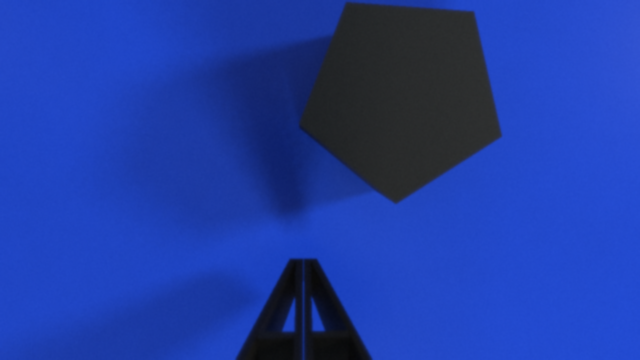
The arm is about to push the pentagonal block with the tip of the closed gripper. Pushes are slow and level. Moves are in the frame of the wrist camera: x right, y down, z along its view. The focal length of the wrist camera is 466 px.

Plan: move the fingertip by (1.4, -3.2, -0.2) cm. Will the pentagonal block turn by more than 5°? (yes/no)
no

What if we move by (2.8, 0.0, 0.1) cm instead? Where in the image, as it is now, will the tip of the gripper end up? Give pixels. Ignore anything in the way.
(415, 273)
